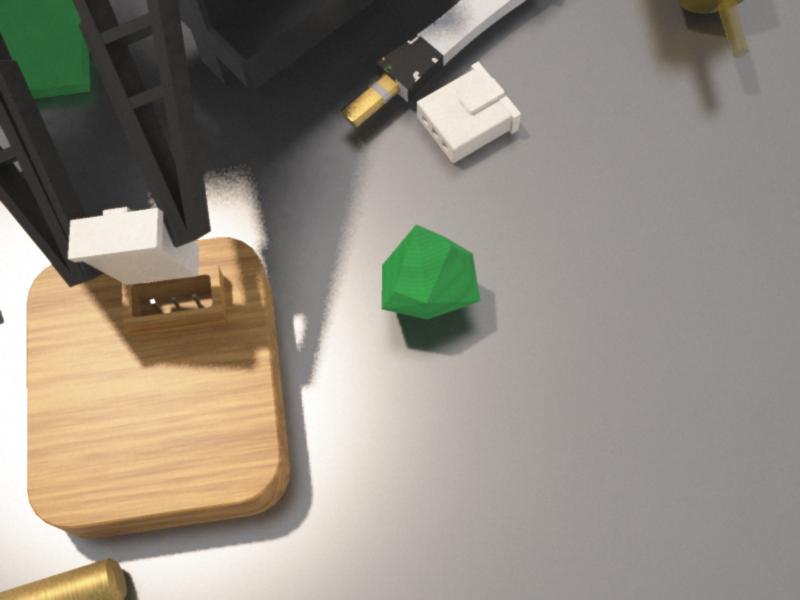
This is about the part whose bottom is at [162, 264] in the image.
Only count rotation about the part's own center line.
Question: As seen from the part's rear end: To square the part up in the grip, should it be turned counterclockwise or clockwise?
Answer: counterclockwise
